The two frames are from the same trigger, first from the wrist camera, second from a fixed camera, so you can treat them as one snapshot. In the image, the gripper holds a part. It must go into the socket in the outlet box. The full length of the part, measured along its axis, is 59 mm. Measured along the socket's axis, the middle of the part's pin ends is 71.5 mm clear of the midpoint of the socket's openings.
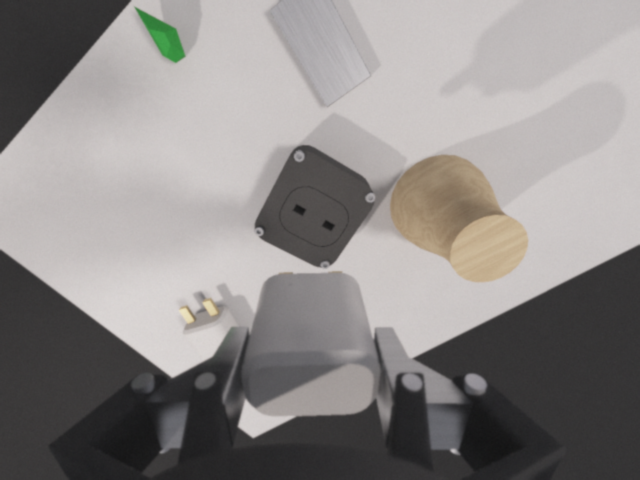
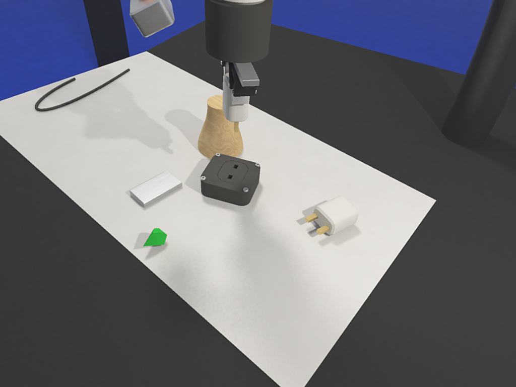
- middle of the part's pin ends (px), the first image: (310, 274)
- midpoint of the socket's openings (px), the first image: (314, 217)
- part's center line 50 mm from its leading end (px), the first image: (311, 365)
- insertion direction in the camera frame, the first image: [0.01, -0.43, 0.90]
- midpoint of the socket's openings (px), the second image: (232, 171)
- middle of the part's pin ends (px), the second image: (234, 126)
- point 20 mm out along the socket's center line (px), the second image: (233, 159)
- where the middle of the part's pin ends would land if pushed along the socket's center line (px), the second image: (232, 171)
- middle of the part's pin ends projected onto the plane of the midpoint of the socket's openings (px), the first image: (314, 217)
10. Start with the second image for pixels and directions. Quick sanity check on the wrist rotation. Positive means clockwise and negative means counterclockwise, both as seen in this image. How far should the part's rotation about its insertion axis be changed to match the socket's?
30°
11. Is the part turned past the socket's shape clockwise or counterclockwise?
counterclockwise
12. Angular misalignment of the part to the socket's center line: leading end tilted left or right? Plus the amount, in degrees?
left, 1°
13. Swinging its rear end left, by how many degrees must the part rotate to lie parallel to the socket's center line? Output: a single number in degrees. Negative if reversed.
1
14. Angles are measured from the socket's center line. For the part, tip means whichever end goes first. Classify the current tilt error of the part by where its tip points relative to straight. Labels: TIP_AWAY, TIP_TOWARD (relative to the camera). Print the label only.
TIP_TOWARD
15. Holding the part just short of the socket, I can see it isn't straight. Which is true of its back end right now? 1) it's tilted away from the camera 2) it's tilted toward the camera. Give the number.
1
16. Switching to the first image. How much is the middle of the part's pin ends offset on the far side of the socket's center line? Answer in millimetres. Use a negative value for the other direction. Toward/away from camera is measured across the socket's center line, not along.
-0.4
